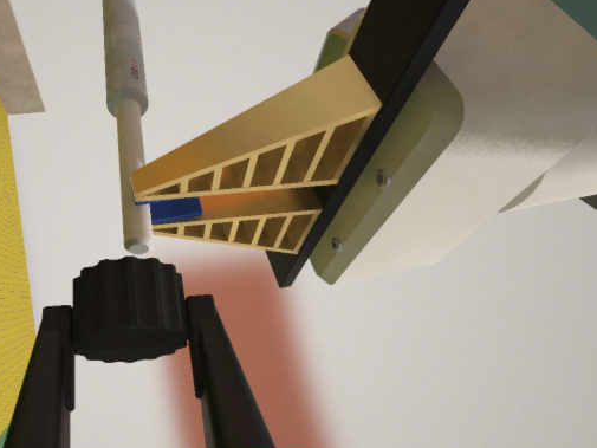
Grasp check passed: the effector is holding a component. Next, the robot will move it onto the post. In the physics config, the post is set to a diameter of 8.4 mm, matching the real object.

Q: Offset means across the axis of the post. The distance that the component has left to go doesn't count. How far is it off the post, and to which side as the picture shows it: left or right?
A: 3.6 mm to the left
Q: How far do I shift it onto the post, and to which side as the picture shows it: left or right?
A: 3.6 mm to the right
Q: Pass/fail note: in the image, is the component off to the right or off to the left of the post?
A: Off to the left
